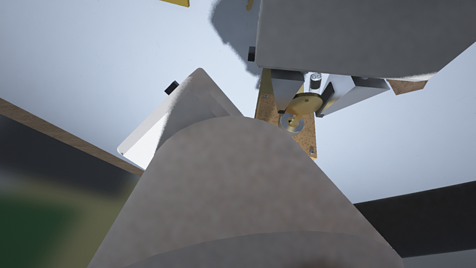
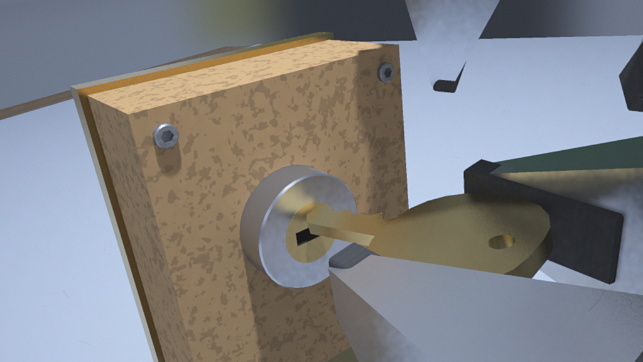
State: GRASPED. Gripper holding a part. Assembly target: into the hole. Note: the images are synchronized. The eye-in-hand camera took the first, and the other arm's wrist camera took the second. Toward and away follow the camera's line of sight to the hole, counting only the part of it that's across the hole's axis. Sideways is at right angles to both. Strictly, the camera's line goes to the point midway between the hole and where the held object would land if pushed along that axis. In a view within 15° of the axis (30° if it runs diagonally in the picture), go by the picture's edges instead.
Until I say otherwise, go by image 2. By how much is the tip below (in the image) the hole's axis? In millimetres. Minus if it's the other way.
-2.9

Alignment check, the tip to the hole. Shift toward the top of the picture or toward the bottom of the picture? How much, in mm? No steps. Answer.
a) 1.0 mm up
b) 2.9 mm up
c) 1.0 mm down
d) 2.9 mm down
d

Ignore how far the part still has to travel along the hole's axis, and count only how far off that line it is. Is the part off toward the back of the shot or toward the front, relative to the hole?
Toward the front

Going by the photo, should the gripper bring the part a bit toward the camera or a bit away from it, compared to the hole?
A bit away from the camera, 2.8 mm.

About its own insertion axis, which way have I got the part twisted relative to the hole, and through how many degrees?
Counterclockwise, through 7 degrees.

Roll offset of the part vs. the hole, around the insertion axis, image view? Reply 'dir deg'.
ccw 7
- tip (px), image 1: (292, 124)
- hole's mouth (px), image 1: (292, 121)
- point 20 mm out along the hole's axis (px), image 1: (300, 109)
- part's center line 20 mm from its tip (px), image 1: (298, 114)
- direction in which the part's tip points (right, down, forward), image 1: [0.08, 0.39, 0.92]
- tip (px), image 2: (312, 217)
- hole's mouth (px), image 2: (312, 232)
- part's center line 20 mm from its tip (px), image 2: (383, 230)
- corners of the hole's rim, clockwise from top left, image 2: (295, 233), (327, 219), (328, 231), (297, 246)
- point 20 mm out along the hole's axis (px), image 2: (374, 266)
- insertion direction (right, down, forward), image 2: [-0.59, -0.25, 0.77]
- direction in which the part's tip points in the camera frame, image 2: [-0.67, -0.07, 0.74]
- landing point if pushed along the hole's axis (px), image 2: (310, 215)
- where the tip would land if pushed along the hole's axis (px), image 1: (292, 124)
